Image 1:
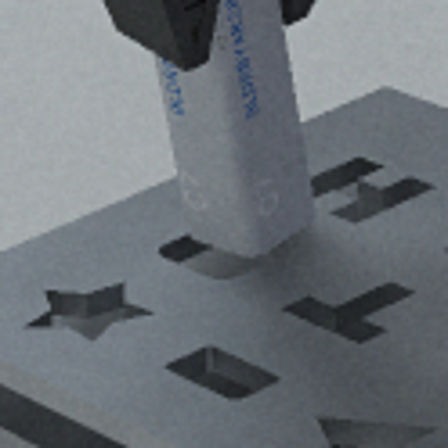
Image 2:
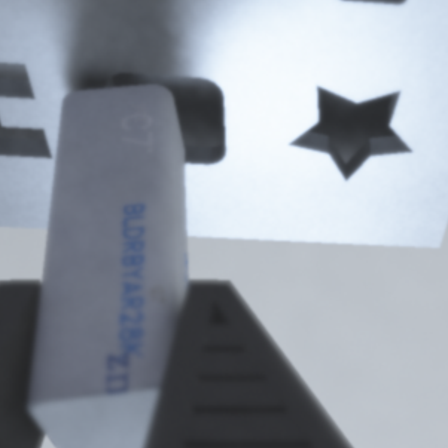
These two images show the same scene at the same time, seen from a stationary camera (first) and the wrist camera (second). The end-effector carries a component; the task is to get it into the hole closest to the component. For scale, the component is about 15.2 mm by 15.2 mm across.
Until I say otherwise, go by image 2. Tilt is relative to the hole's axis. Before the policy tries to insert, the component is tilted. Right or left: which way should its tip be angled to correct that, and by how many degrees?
Right, 7 degrees

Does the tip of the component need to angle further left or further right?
Further right

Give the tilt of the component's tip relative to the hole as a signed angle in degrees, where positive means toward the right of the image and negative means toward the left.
-7°

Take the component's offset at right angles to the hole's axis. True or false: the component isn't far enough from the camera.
False

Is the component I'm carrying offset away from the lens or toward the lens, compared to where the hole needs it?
It's offset away from the lens.

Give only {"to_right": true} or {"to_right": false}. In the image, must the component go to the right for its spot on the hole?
{"to_right": true}

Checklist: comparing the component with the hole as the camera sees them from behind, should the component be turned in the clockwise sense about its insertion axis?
Yes
